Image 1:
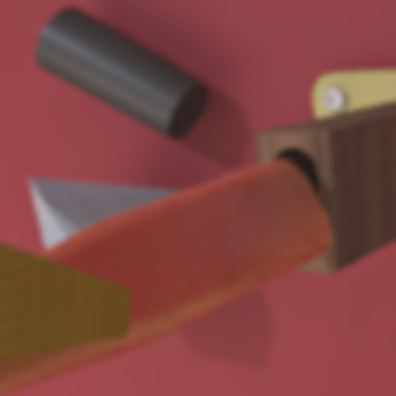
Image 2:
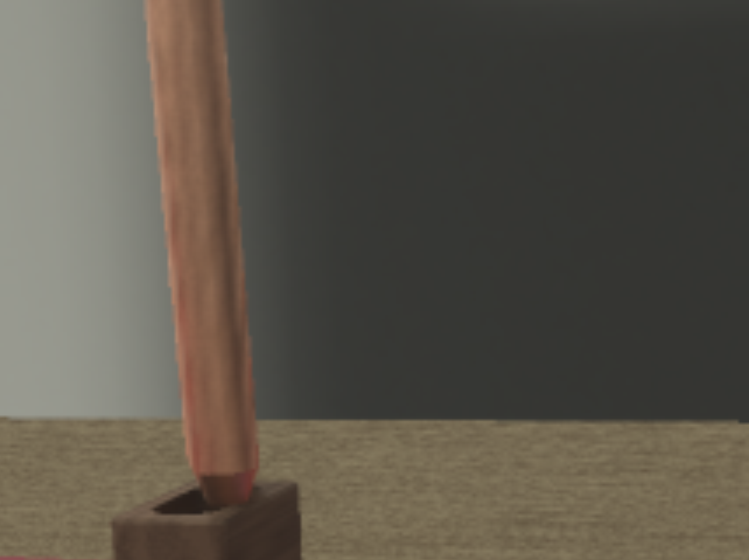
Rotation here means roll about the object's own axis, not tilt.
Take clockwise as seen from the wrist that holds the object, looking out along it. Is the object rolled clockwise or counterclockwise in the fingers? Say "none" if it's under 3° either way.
counterclockwise

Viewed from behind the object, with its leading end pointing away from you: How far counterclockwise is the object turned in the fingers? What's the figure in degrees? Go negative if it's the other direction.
27

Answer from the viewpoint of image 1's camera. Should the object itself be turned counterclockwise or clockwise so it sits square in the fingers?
clockwise
